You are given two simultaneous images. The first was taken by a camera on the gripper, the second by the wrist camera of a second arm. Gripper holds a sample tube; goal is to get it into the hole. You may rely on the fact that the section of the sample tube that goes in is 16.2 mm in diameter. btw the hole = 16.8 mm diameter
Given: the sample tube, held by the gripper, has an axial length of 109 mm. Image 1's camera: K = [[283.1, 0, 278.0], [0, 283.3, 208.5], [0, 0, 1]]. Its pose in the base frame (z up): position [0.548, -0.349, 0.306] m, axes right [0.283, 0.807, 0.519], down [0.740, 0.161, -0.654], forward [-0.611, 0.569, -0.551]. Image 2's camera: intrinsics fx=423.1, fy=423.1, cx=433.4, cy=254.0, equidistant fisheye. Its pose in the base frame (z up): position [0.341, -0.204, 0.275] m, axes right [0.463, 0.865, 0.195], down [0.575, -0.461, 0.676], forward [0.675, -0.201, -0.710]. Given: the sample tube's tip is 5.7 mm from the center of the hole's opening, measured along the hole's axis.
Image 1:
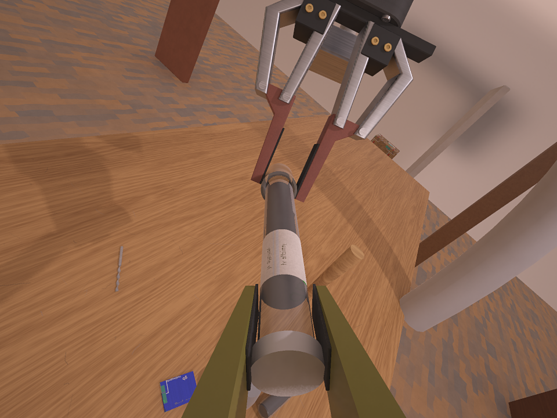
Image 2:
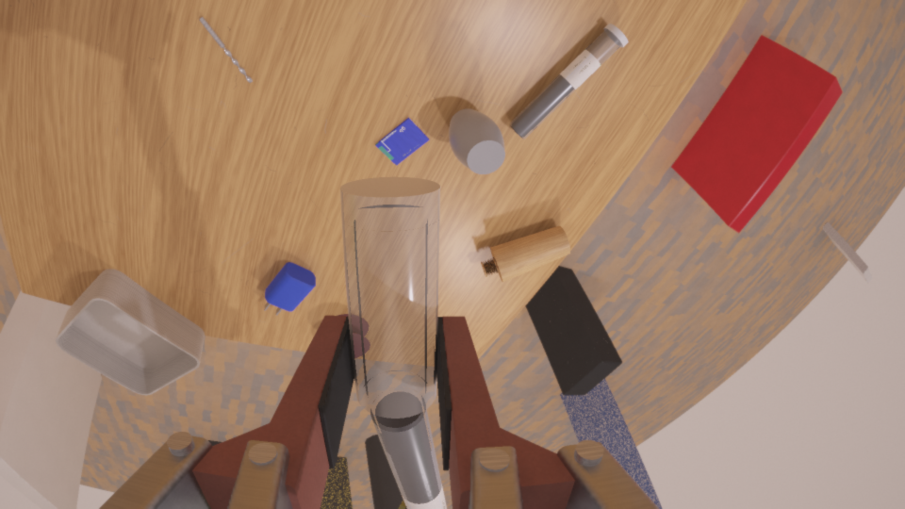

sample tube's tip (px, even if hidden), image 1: (279, 191)
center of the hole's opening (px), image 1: (278, 189)
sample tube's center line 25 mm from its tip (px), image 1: (280, 211)
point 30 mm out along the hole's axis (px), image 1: (279, 199)
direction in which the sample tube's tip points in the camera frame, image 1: [-0.02, -0.48, 0.88]
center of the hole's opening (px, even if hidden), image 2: (396, 391)
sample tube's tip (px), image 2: (397, 406)
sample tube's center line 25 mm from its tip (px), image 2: (409, 449)
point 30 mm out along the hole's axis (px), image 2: (399, 461)
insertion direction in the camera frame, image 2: [0.01, -0.93, -0.36]
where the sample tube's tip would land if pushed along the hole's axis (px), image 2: (396, 391)
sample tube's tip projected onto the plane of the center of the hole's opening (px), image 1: (279, 189)

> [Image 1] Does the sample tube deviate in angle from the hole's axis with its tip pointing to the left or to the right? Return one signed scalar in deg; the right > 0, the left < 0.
-1.0

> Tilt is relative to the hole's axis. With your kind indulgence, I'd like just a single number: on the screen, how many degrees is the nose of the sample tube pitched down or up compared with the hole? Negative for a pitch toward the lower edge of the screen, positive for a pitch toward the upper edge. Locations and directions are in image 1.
+14.6°
